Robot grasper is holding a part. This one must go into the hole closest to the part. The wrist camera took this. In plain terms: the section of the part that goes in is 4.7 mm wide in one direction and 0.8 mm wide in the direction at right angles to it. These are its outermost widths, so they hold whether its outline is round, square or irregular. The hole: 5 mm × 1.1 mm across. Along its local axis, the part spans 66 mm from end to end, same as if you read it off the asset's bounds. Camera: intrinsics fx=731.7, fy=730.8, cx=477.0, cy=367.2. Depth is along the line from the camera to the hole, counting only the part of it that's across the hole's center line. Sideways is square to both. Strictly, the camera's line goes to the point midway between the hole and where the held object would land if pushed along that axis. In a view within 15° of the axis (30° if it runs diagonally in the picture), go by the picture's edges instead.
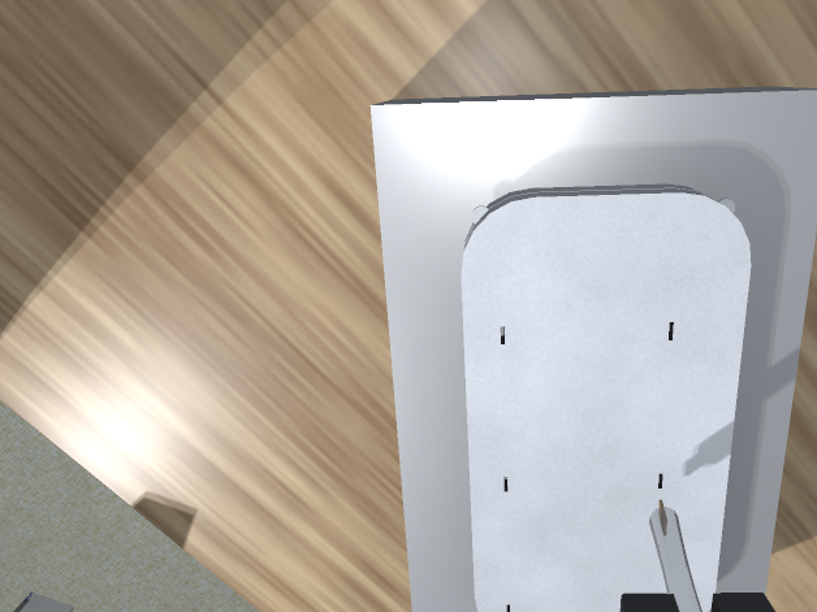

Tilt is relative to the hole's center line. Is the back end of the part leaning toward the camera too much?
Yes
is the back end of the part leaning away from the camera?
no
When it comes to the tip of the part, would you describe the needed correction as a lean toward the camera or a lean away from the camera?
Toward
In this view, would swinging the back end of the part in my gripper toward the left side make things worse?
Yes
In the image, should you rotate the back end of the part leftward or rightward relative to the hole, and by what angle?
Rightward, 4°
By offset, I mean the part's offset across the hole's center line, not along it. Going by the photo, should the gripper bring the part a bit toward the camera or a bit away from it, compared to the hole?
A bit toward the camera, 1.1 mm.
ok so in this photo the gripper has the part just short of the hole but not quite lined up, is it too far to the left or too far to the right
too far to the left
